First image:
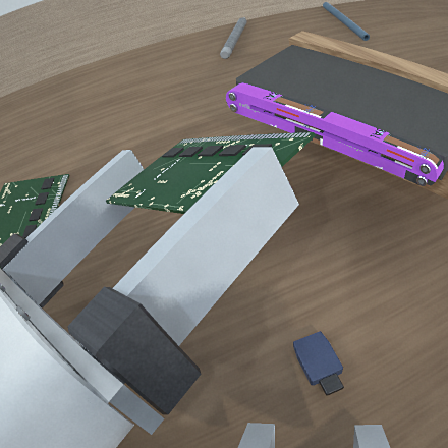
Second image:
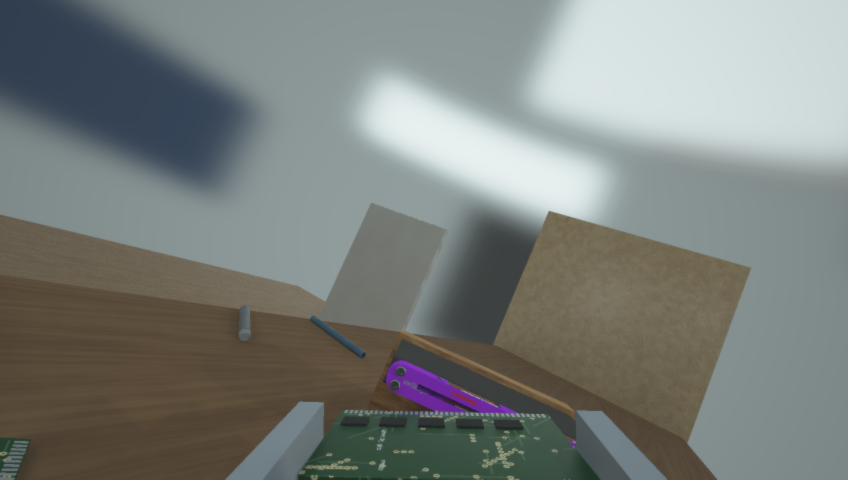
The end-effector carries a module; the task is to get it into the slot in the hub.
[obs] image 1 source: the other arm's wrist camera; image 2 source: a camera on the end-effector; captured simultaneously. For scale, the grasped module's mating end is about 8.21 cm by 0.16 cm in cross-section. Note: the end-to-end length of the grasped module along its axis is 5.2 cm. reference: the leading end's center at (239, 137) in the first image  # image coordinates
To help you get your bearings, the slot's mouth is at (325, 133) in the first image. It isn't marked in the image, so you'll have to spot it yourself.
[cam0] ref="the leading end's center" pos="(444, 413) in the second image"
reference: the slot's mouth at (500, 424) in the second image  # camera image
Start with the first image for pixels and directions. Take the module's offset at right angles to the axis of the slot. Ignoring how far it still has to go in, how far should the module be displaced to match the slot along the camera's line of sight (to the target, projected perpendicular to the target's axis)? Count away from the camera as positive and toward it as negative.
-18.1 mm
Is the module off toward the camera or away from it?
away
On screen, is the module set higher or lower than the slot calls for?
higher
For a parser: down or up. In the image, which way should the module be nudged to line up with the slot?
down
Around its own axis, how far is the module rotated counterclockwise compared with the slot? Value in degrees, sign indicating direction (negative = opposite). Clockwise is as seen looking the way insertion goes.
23
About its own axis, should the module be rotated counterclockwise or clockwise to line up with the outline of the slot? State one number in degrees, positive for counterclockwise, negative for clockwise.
-23
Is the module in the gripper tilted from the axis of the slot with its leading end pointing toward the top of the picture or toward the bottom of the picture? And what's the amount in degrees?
0 degrees
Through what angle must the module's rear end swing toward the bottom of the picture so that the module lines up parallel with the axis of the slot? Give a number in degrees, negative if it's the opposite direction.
0
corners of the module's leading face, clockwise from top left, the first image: (185, 139), (310, 132), (311, 135), (186, 141)
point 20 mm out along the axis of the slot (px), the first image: (300, 156)
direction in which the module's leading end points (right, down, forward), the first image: [0.56, -0.64, 0.53]
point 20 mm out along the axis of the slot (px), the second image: (509, 443)
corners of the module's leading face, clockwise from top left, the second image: (347, 409), (542, 413), (542, 418), (347, 413)
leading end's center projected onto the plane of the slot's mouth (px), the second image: (442, 396)
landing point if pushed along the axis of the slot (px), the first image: (271, 112)
